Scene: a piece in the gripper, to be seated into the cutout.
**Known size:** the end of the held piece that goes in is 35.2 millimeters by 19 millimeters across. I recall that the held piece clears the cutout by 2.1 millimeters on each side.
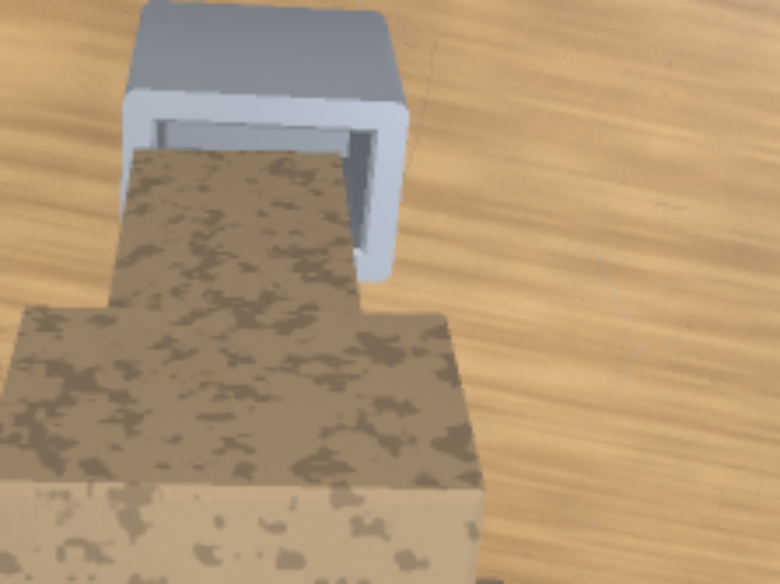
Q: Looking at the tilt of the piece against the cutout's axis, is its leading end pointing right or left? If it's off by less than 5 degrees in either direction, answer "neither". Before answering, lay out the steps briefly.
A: Leading end at (236, 200)
50 mm back along its center line: (233, 331)
If it were straight, that would be at (233, 330)
The difference has a component of 0.5 px right
At about 6.76 px/mm, that's 0.5 / 6.76 = 0.1 mm
Its tail end leans asin(0.1 / 50) = 0° that way
Answer: neither
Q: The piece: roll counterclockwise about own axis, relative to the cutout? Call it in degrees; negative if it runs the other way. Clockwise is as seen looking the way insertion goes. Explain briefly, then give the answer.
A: Across its leading end, its midline runs from (139, 199) to (333, 202)
Matched to the cutout, that would run from (139, 195) to (332, 205)
So it's rolled about 2° counterclockwise
Answer: +2
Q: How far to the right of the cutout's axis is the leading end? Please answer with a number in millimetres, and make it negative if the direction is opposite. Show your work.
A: Leading end at (236, 200), cutout at (260, 188)
Gap along the axis ≈ 20.6 mm
Pushed straight in, it lands at (236, 157)
Its miss has a component of 24.1 px left
Scale that way ≈ 5.39 px/mm
Offset = 24.1 / 5.39 = 4.5 mm
Answer: -4.5
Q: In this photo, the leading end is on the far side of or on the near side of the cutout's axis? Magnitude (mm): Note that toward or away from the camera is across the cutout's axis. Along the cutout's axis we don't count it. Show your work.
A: Leading end at (236, 200), cutout at (260, 188)
Gap along the axis ≈ 20.6 mm
Pushed straight in, it lands at (236, 157)
Its miss has a component of 31.0 px to the near side
Scale that way ≈ 5.09 px/mm
Offset = 31.0 / 5.09 = 6.1 mm
Answer: near side, 6.1 mm
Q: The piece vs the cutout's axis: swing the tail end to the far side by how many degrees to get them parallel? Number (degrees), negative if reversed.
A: 0
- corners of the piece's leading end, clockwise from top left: (138, 151), (335, 154), (330, 248), (139, 245)
